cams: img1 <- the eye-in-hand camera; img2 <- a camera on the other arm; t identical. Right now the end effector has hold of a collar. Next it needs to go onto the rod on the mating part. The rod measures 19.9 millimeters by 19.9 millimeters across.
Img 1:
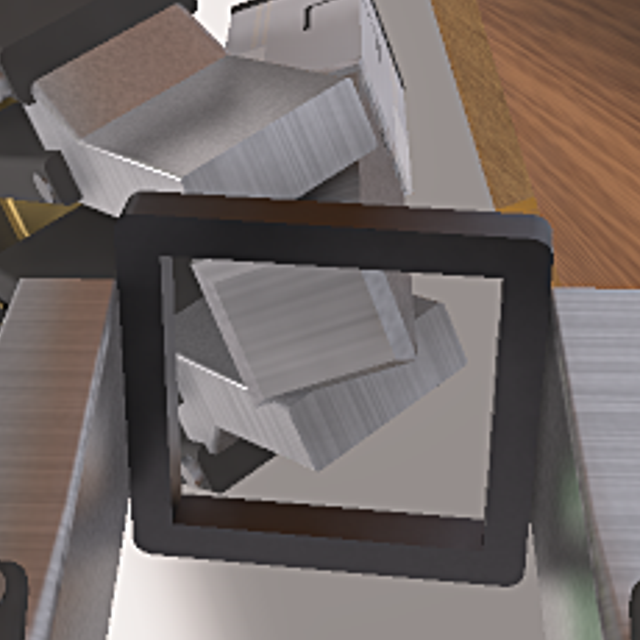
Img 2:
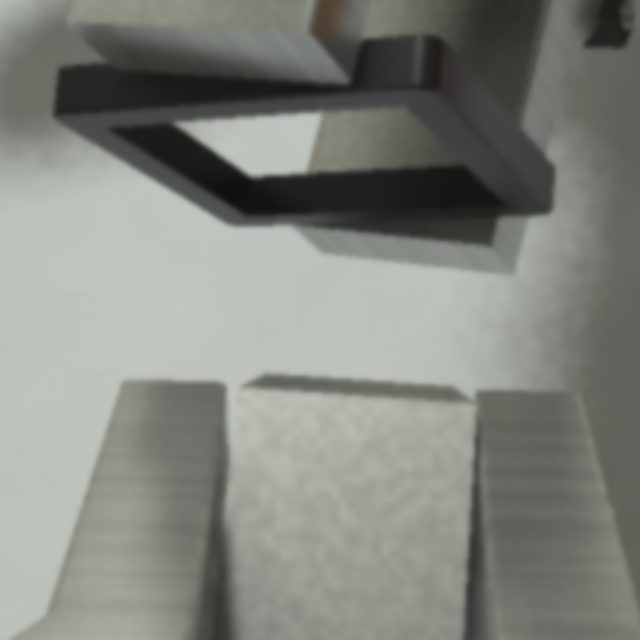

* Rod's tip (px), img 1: (305, 321)
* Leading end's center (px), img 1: (333, 379)
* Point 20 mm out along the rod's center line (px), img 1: (300, 422)
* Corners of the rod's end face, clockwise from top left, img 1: (212, 283), (349, 240), (396, 359), (263, 398)
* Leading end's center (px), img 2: (315, 168)
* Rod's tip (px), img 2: (361, 403)
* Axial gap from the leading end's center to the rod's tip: 2.5 cm
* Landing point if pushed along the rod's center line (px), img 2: (292, 415)
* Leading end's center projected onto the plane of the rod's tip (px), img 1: (334, 257)

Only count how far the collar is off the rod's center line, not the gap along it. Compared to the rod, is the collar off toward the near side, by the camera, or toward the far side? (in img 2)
Toward the far side, 6 mm.

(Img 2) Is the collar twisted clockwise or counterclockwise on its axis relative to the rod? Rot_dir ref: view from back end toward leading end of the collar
Clockwise

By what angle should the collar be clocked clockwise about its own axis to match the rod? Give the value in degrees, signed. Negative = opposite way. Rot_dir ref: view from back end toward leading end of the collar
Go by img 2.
-21

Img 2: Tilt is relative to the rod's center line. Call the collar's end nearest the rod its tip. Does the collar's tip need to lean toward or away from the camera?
It needs to lean toward the camera.

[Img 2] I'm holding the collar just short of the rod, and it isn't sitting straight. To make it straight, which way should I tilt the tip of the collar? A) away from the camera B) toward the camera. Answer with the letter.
B
